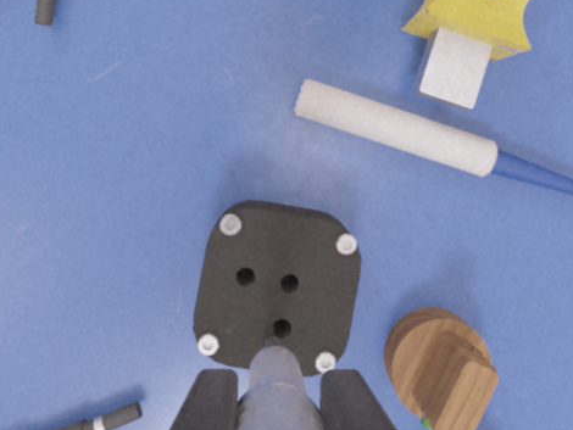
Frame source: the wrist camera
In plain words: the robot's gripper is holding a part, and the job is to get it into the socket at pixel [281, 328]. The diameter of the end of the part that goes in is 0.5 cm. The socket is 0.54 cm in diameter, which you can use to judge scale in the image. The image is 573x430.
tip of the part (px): (272, 345)
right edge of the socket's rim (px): (291, 328)
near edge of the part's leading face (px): (271, 335)
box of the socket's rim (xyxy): [272, 319, 291, 338]
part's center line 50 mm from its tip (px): (276, 389)
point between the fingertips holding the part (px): (278, 402)
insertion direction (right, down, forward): [-0.09, 0.03, 1.00]
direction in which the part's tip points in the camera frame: [-0.09, 0.18, 0.98]
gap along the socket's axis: 1 mm
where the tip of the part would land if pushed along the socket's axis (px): (272, 343)
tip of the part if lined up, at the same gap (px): (281, 330)
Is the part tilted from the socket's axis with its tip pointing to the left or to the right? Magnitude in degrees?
left, 1 deg
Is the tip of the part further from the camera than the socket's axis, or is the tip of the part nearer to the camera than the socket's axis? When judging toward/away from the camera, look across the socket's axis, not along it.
further
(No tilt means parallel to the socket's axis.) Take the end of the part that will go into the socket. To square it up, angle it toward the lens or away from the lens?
Toward the lens
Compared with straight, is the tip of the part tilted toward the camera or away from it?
The tip is tilted 9° away from the camera.
